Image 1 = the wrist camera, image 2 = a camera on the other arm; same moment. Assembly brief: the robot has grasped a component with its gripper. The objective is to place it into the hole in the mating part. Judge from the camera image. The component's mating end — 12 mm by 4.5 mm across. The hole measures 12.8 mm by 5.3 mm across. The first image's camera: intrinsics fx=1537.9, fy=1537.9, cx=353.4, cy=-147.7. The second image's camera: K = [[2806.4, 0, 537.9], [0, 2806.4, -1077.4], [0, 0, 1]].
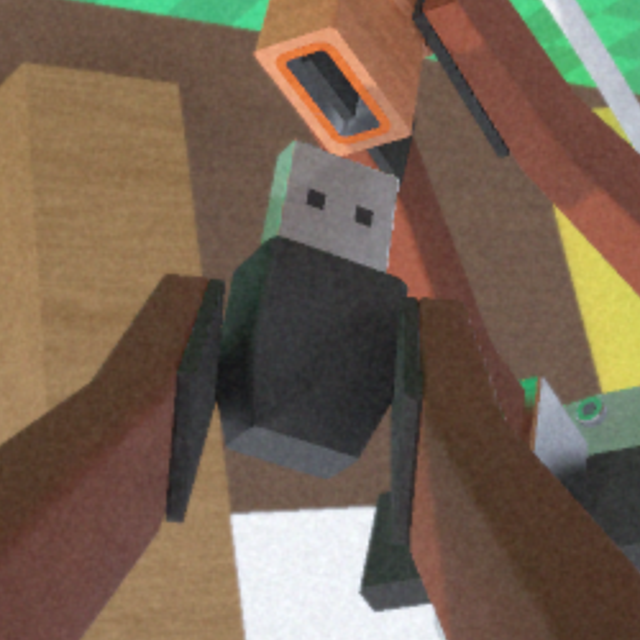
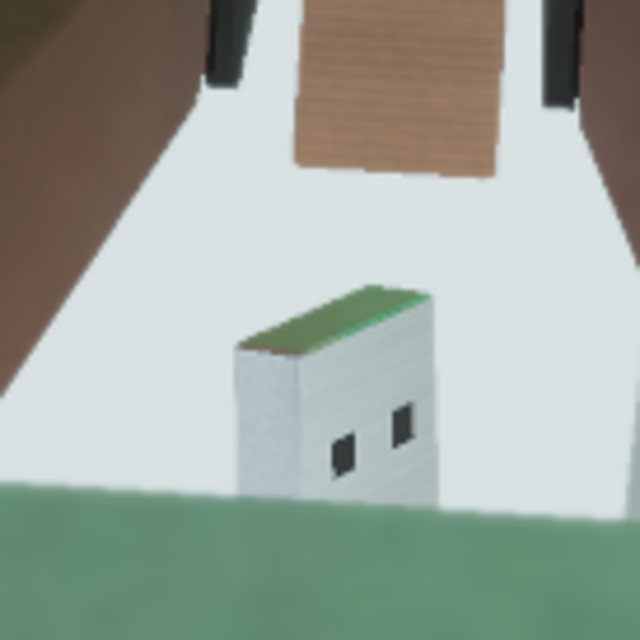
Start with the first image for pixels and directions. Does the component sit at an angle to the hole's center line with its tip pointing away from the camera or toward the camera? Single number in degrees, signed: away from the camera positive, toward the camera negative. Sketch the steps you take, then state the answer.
If it were straight, the component would be seen about 49° from end-on
It's seen about 61° from end-on
Its tail end leans 61 - 49 = 12° away from the camera, so its tip points toward the camera
=> -12
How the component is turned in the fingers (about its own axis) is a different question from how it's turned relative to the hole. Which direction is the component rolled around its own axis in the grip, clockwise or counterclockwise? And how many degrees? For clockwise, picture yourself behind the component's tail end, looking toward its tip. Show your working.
Across its tip, its midline runs from (285, 146) to (390, 185)
Square in the fingers, that would run from (281, 157) to (396, 175)
So it's rolled about 23° clockwise
=> clockwise, 23 degrees
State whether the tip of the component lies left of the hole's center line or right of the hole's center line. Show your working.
Tip at (338, 166), hole at (333, 94)
Gap along the axis ≈ 11.4 mm
Pushed straight in, it lands at (354, 86)
Its miss has a component of 18.7 px right
Scale that way ≈ 9.21 px/mm
Offset = 18.7 / 9.21 = 2.0 mm
=> right
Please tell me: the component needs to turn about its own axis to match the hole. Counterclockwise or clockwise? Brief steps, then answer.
Across its tip, its midline runs from (285, 146) to (390, 185)
Matched to the hole, that would run from (307, 136) to (368, 194)
So it's rolled about 33° counterclockwise
=> clockwise
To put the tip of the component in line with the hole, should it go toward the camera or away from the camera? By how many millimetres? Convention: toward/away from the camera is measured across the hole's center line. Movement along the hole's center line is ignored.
away, 1.8 mm
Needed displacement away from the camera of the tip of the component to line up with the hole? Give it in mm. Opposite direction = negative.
1.8
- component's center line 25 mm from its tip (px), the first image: (299, 405)
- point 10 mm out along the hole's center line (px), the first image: (319, 163)
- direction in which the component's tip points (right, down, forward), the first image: [0.14, -0.75, 0.65]
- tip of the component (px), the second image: (336, 316)
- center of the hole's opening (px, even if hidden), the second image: (401, 102)
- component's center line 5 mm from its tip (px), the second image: (338, 419)
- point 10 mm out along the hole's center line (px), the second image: (388, 294)
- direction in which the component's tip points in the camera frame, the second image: [-0.04, -0.98, 0.20]
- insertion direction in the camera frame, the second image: [0.06, -1.00, 0.03]
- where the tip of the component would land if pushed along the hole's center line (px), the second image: (350, 98)
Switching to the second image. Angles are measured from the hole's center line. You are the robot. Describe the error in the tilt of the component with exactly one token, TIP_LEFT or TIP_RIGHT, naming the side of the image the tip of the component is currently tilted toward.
TIP_LEFT
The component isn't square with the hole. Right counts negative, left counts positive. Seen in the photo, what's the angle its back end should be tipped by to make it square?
6°
